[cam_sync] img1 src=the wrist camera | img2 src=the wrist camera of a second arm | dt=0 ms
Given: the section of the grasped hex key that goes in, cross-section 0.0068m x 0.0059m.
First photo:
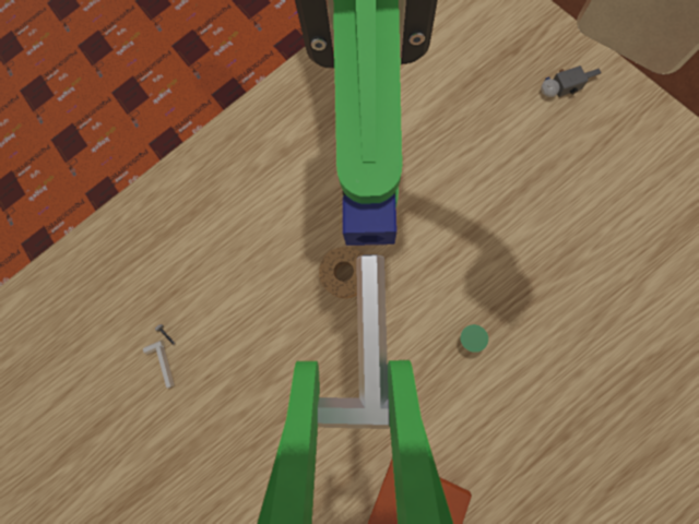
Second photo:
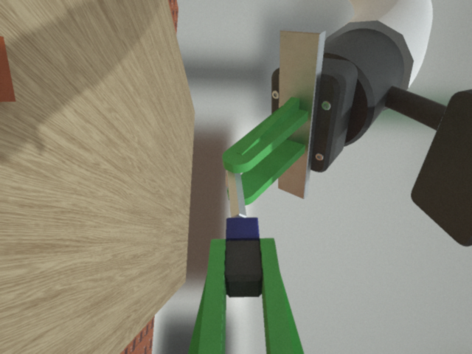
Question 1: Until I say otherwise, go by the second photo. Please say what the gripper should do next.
Swing the grasped hex key's back end 4° right, pivoting on its tip. Roll it 5° clockwise, as seen from its back end. Shift the grasped hex key 1.2 mm right. Then slide it straight in.
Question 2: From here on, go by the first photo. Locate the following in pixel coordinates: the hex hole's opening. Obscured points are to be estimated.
(369, 239)
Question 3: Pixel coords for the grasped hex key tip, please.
(370, 256)
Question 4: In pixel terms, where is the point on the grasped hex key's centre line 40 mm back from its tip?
(374, 427)
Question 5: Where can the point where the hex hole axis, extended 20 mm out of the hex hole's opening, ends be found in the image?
(371, 321)
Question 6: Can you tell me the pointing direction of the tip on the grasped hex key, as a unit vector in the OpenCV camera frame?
[-0.02, -0.99, 0.14]
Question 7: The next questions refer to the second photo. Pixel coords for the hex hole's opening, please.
(242, 228)
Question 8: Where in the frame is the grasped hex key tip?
(239, 220)
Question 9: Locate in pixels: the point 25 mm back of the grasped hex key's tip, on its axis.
(234, 179)
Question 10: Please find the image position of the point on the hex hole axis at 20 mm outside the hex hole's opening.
(241, 192)
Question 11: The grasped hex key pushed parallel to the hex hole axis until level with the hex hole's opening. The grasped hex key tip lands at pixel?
(239, 228)
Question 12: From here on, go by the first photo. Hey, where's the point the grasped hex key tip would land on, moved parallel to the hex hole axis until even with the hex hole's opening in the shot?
(370, 240)
